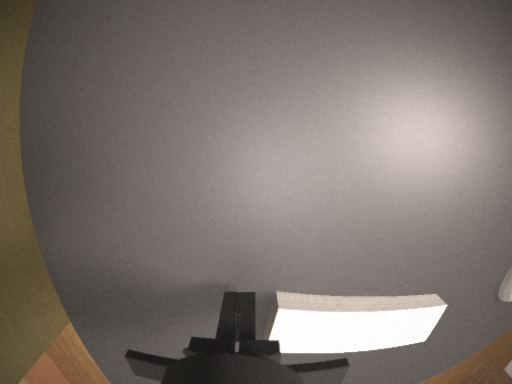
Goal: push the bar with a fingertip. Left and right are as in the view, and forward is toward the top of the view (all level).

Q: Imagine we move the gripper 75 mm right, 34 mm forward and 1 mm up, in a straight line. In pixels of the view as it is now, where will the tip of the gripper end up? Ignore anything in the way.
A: [363, 257]

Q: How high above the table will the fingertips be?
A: 15 mm

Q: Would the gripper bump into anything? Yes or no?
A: Yes
